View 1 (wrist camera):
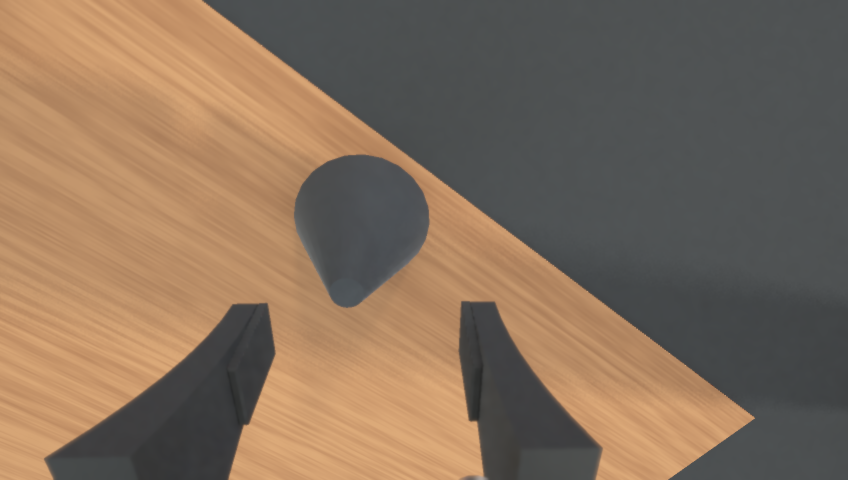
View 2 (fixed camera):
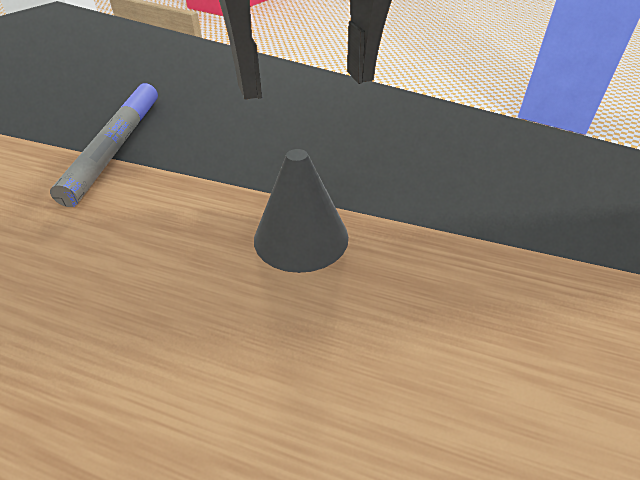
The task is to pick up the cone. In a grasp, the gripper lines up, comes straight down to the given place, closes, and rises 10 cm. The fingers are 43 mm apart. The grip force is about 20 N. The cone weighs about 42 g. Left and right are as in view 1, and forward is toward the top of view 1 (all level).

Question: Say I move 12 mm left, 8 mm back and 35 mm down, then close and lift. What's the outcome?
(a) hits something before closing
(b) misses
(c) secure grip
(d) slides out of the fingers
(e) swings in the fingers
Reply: c

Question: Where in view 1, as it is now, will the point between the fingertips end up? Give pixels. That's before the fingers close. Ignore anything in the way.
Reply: [336, 281]

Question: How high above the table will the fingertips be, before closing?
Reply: 47 mm
